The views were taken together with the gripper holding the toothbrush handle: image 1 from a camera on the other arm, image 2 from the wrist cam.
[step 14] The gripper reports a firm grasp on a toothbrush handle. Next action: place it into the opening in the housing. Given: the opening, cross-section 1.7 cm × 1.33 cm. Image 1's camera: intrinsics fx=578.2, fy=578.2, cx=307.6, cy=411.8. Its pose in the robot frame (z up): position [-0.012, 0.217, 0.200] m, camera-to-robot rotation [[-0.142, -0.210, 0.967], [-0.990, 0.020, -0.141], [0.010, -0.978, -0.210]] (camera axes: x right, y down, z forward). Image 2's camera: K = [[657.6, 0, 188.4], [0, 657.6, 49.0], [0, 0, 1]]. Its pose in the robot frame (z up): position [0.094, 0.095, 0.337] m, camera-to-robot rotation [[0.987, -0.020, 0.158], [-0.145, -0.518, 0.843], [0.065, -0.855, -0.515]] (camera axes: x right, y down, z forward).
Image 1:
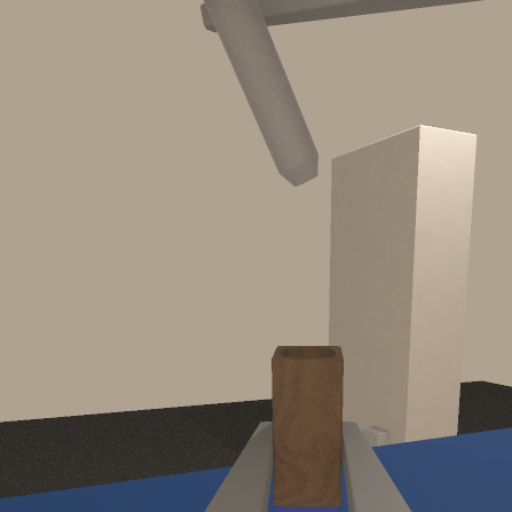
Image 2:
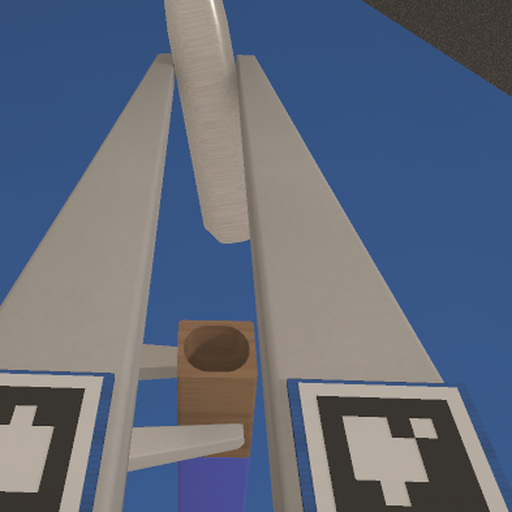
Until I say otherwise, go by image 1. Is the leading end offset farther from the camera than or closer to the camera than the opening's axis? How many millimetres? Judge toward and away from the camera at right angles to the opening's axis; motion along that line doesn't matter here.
3.4 mm farther
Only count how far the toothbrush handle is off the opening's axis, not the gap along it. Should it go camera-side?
Yes.
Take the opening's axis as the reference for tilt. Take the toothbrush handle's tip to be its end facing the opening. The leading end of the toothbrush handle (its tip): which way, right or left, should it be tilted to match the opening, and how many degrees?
Left, 24.3°
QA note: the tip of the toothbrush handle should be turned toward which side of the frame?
Left
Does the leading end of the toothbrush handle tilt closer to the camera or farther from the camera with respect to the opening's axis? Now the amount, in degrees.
11.5° farther
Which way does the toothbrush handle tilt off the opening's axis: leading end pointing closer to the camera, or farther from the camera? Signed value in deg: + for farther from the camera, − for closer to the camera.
+11.5
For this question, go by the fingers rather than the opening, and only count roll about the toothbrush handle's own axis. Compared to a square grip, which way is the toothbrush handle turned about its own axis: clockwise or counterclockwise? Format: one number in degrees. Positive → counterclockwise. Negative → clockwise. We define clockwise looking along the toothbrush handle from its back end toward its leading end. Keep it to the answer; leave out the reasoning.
-2.4
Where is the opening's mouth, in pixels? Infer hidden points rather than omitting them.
[308, 352]
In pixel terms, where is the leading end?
[305, 180]
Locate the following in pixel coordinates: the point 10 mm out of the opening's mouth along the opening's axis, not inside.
[308, 310]
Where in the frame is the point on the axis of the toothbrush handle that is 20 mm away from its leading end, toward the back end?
[267, 89]
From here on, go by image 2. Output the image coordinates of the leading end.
[235, 237]
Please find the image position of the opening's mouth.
[216, 348]
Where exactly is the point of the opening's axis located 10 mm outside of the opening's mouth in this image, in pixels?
[217, 322]
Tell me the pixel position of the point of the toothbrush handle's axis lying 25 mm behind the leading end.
[216, 131]
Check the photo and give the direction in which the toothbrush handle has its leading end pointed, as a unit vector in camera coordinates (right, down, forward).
[0.18, 0.98, 0.10]
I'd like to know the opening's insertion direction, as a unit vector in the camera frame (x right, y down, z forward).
[0.00, 0.86, 0.51]
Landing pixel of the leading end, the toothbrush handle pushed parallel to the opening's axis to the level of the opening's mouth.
[229, 345]
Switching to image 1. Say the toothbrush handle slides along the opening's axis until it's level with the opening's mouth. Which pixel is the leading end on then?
[305, 350]
